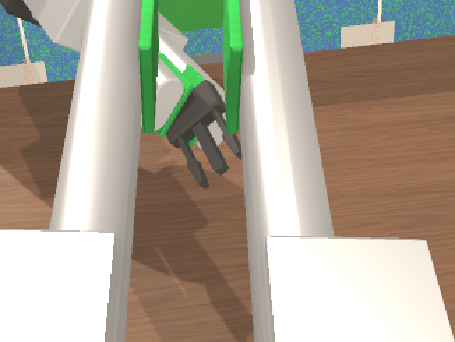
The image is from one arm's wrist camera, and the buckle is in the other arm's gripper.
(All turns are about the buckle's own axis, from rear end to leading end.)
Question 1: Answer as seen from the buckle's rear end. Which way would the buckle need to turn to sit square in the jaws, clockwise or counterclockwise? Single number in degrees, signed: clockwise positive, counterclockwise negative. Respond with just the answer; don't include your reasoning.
15
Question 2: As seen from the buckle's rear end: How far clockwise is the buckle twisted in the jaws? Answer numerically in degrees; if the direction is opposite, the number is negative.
-15
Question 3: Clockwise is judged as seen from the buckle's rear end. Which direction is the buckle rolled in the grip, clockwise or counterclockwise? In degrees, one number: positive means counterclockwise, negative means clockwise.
15
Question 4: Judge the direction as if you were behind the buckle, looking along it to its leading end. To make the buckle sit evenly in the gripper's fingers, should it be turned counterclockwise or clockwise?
clockwise
